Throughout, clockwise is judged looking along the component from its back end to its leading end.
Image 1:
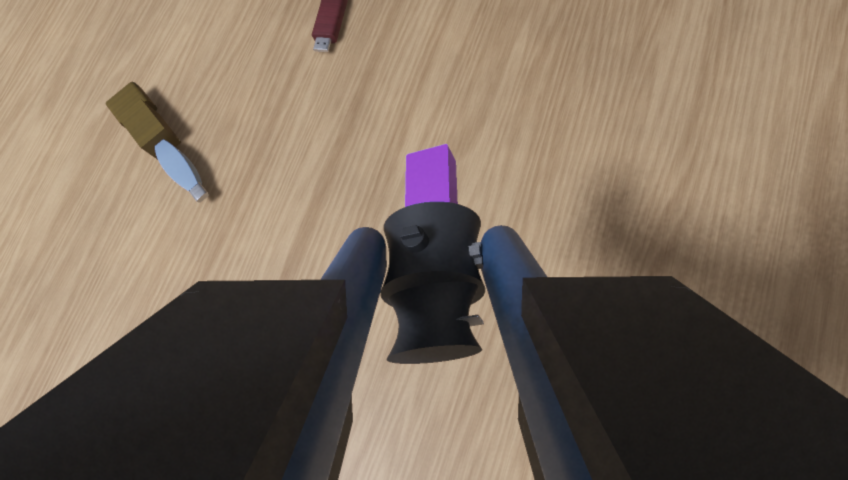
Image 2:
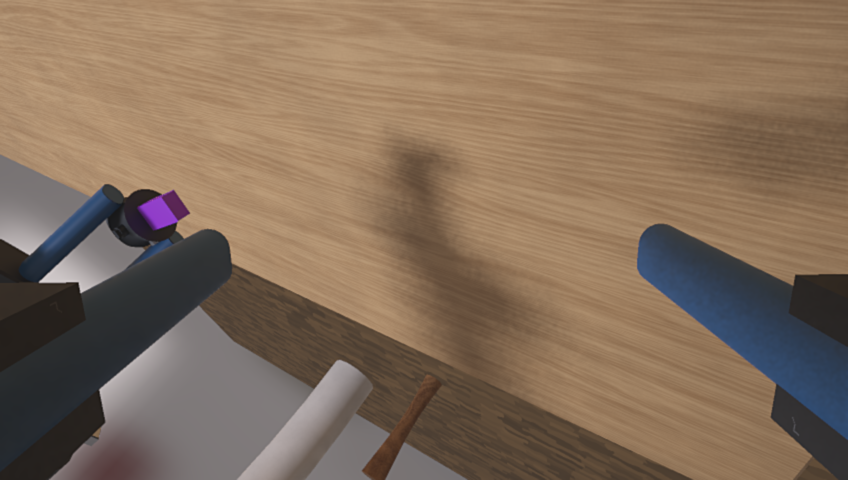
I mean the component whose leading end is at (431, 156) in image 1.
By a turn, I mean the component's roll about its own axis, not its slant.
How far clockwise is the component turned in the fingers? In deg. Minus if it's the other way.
-20.4
